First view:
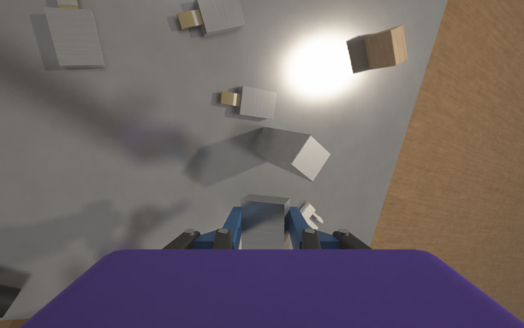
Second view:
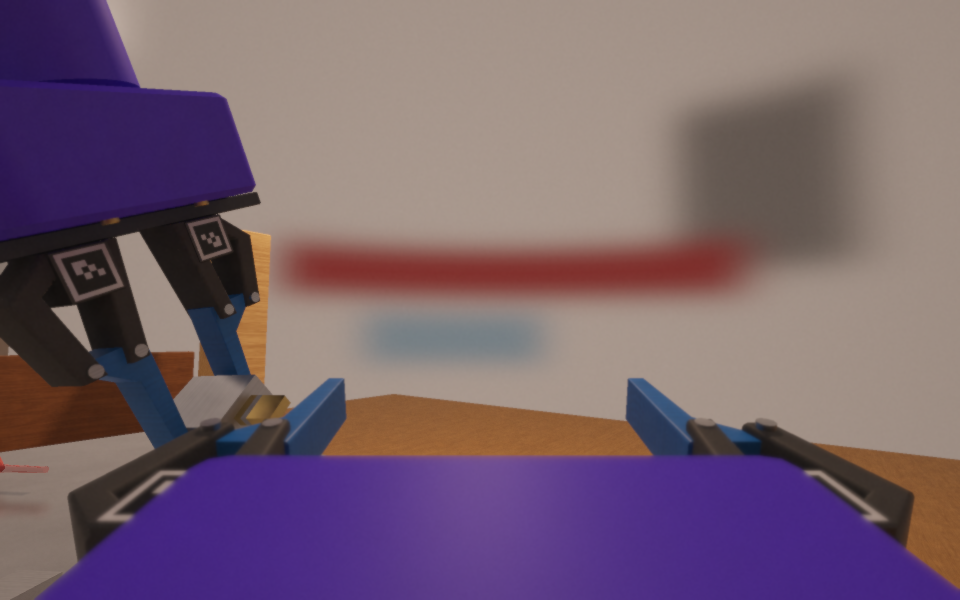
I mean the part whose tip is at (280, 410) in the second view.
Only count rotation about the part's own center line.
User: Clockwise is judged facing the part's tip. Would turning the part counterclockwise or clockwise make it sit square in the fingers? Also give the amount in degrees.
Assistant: clockwise, 19.4°
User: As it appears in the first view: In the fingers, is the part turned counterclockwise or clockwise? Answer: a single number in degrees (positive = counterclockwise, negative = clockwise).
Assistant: -19.4
